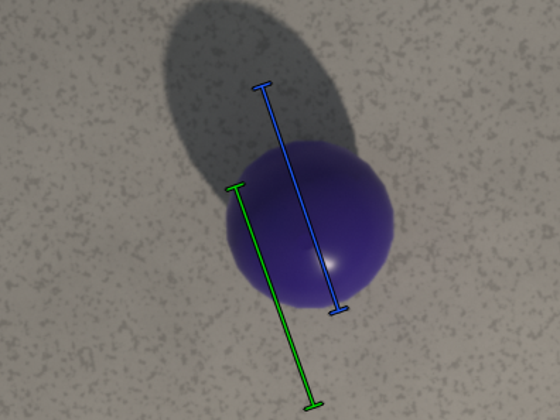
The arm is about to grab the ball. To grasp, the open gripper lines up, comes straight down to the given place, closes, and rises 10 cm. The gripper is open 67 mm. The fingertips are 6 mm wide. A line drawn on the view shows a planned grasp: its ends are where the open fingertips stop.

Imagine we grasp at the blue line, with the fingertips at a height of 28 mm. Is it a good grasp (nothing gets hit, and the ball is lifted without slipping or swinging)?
Yes
